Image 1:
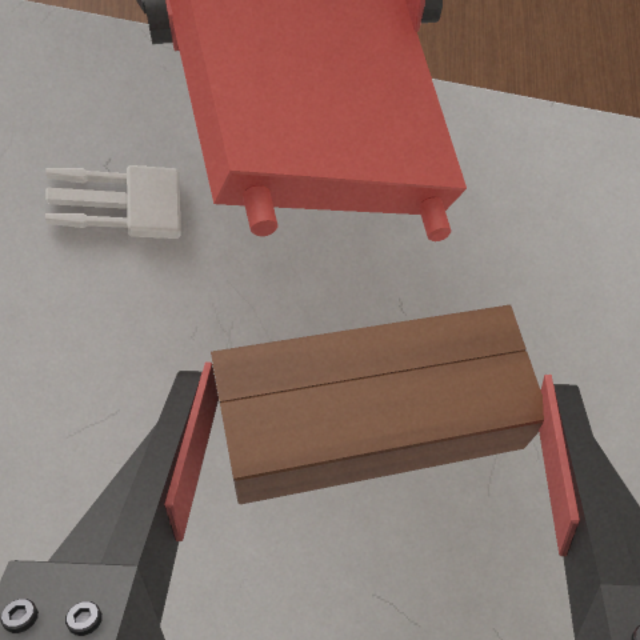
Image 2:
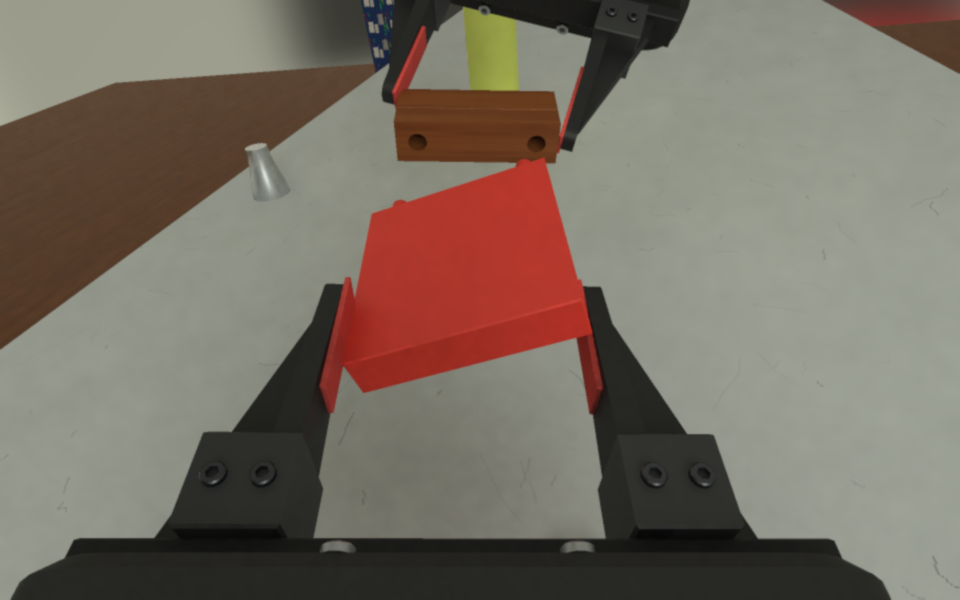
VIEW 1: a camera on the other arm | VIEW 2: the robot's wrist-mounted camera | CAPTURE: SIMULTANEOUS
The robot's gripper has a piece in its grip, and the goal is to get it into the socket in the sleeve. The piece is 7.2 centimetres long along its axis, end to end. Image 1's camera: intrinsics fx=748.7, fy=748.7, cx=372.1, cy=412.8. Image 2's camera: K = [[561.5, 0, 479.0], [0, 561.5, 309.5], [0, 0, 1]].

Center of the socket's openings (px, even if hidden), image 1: (362, 346)
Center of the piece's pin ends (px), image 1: (358, 233)
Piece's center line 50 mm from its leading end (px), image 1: (303, 34)
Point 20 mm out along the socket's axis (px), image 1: (339, 258)
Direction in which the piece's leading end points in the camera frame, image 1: [0.25, 0.94, -0.25]
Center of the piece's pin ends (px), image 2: (461, 186)
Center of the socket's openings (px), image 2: (477, 143)
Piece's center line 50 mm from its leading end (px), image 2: (463, 286)
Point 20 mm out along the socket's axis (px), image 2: (477, 176)
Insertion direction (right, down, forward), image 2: [-0.01, -0.74, 0.68]
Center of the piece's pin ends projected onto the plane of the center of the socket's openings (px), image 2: (462, 143)
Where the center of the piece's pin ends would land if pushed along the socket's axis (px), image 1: (388, 342)

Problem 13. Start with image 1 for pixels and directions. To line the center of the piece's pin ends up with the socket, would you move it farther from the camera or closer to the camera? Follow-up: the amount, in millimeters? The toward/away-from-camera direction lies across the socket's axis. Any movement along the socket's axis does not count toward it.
Closer, 1.4 mm

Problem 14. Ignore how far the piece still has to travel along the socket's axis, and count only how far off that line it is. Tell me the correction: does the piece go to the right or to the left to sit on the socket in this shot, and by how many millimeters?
To the left, 5.0 millimeters

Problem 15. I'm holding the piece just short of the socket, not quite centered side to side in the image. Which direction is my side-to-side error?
Rightward.

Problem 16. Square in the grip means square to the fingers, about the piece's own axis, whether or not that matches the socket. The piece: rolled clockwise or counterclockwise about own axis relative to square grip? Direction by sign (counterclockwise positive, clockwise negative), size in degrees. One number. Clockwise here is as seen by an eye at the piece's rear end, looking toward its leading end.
19.8

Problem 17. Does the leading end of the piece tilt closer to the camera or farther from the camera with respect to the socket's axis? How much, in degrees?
Farther, 6.2 deg

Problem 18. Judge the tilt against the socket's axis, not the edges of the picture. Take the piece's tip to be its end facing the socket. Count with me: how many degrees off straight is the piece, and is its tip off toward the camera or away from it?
6.2 degrees, away from the camera.

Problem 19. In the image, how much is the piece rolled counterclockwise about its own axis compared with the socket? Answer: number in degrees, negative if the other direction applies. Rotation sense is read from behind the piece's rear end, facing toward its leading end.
19.7

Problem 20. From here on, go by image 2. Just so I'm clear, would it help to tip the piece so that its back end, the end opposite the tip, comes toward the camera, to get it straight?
No

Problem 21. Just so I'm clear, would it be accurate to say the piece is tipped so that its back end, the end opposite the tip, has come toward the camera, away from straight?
Yes

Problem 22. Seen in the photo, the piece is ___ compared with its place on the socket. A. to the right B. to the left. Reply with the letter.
B
